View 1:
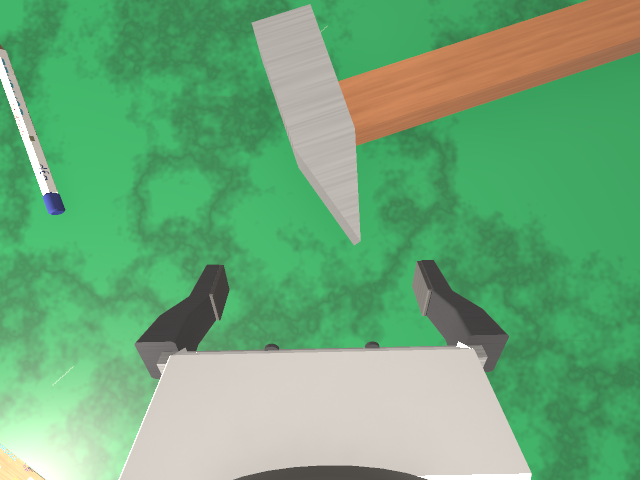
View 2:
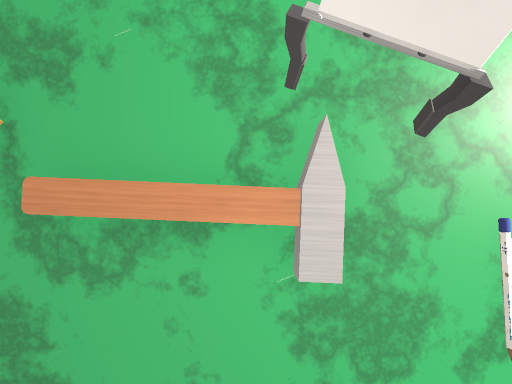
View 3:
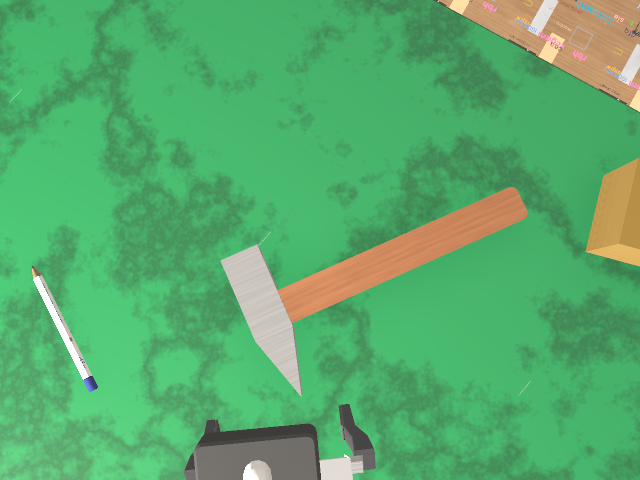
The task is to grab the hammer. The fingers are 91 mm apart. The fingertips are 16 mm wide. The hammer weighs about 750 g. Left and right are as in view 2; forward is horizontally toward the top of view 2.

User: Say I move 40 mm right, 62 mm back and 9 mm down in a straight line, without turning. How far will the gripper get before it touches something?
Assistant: About 34 mm
